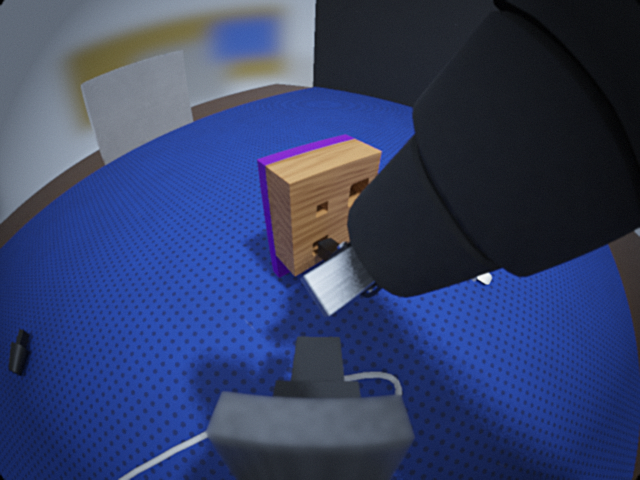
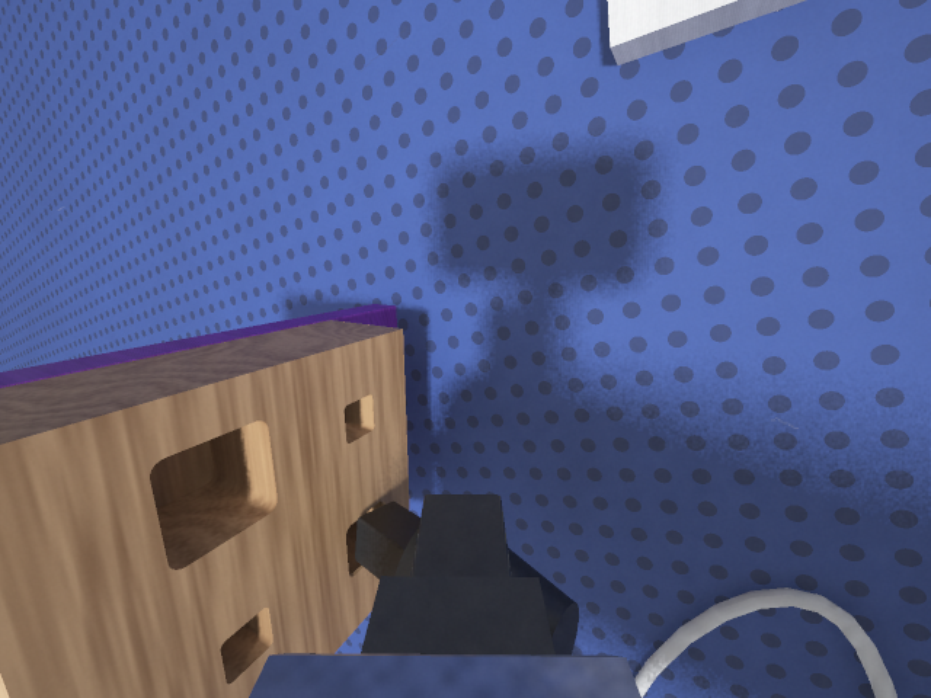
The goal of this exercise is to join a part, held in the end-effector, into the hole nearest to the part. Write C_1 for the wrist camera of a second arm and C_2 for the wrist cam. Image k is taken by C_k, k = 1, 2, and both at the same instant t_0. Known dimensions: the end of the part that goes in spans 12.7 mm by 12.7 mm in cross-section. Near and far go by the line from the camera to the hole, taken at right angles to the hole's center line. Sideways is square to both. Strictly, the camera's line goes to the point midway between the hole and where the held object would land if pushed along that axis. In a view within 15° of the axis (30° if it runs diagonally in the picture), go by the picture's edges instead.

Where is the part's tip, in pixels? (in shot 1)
(324, 246)

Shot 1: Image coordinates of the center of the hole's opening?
(320, 245)

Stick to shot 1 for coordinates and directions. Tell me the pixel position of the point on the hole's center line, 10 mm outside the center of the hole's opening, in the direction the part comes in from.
(328, 253)

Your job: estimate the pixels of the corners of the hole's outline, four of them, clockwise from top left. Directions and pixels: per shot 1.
(313, 243), (328, 234), (327, 248), (312, 256)

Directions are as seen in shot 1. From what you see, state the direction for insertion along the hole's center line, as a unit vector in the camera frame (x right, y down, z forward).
[-0.63, -0.56, 0.53]

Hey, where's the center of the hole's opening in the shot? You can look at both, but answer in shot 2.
(367, 537)

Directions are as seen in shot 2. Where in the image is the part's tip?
(374, 529)

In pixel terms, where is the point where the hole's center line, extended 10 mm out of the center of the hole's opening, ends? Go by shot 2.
(397, 549)

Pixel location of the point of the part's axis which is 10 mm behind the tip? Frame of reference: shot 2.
(399, 546)

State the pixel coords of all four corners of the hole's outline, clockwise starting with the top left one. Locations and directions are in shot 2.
(346, 530), (383, 499), (386, 543), (350, 577)

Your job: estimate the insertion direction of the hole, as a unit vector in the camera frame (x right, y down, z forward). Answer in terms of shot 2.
[-0.88, -0.12, 0.46]

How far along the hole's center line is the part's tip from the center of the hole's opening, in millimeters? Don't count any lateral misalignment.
2 mm

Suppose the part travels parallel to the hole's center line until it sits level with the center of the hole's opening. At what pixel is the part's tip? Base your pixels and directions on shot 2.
(370, 527)

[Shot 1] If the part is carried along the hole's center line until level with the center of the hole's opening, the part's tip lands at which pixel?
(322, 245)

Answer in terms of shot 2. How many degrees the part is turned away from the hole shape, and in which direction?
7.0° clockwise

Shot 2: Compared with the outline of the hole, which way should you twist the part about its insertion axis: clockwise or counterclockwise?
Twist it counterclockwise.

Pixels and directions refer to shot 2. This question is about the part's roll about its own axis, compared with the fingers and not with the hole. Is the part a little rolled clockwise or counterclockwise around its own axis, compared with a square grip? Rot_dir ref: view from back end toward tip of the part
clockwise

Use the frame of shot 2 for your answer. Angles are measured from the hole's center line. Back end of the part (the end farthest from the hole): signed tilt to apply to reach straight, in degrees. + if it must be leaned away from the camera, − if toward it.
5.9°

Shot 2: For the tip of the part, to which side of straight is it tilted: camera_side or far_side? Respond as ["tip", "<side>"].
["tip", "far_side"]

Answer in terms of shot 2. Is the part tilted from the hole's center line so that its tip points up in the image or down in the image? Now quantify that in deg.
up, 9.0 degrees

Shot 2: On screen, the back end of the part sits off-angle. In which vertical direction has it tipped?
Down

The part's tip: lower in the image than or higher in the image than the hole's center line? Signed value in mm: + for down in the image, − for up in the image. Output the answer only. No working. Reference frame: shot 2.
-2

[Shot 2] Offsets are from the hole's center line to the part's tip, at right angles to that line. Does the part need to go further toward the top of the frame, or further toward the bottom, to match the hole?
Further toward the bottom

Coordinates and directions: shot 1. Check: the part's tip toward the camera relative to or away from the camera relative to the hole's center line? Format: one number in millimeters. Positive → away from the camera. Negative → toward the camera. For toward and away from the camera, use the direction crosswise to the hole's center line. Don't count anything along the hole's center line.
+2
